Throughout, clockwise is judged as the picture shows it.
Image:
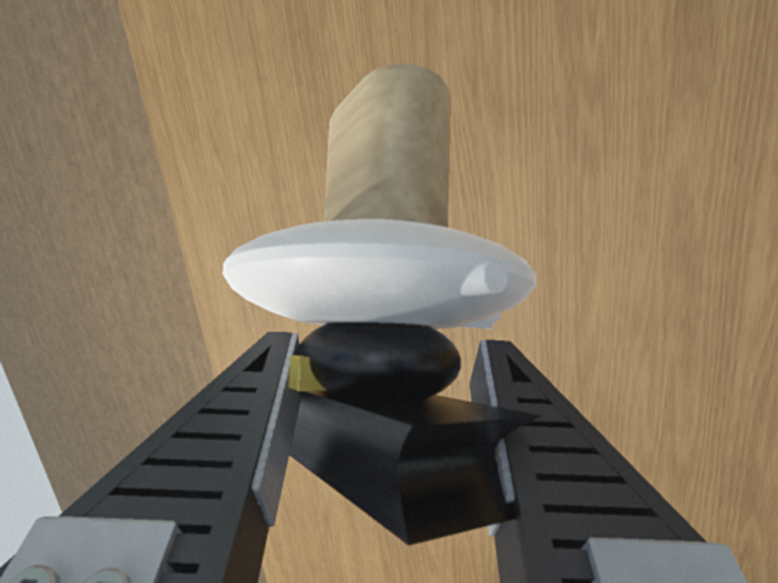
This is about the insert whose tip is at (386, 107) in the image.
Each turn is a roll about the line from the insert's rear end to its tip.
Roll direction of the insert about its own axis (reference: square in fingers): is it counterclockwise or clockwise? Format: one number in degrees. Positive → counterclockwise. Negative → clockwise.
-31
